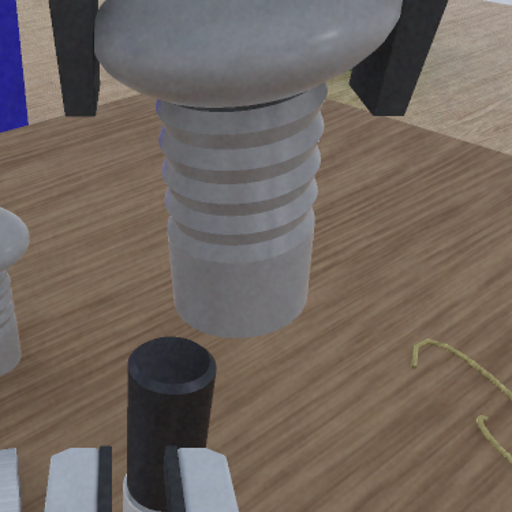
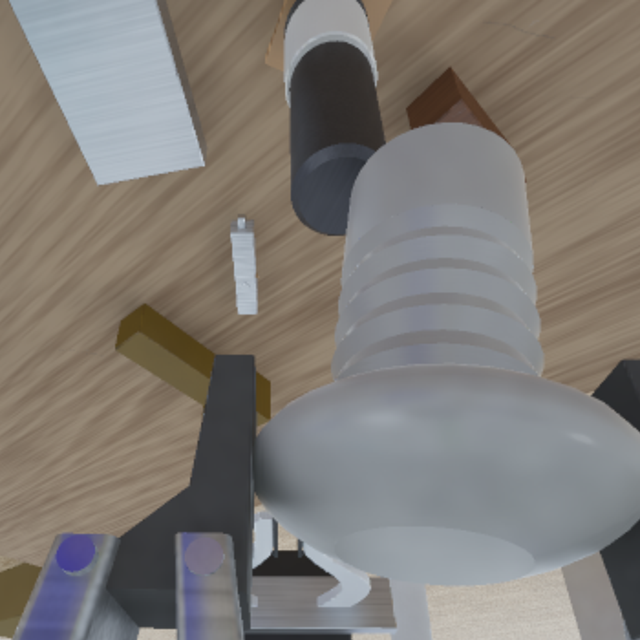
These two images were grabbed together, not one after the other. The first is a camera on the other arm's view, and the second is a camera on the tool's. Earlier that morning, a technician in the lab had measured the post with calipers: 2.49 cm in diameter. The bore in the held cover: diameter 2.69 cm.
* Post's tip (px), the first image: (172, 359)
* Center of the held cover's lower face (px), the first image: (239, 295)
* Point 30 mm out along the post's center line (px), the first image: (179, 264)
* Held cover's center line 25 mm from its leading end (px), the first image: (239, 212)
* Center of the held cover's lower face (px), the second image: (433, 203)
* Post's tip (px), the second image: (341, 198)
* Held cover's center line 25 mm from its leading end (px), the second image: (432, 289)
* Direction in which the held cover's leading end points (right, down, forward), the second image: [0.16, -0.87, 0.46]
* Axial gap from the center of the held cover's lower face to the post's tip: 1.51 cm
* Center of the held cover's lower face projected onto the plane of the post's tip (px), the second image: (423, 162)
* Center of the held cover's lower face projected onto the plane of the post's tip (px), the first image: (232, 339)

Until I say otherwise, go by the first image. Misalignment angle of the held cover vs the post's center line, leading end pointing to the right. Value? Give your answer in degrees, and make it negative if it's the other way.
7

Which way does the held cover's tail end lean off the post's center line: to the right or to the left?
Left

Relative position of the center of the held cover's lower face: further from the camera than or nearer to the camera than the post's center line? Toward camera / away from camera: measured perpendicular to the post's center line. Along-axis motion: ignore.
Further

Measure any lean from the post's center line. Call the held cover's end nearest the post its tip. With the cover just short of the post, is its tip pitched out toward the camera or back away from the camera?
Back away from the camera

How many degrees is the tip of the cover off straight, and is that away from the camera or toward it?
5°, away from the camera

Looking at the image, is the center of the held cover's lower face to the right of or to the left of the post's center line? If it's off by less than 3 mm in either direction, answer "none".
Right

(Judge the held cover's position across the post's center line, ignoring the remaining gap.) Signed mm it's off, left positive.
-16.2 mm

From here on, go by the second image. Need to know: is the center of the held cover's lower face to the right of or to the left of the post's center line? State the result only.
Right

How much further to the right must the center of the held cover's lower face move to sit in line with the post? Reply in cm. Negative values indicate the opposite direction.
-1.96
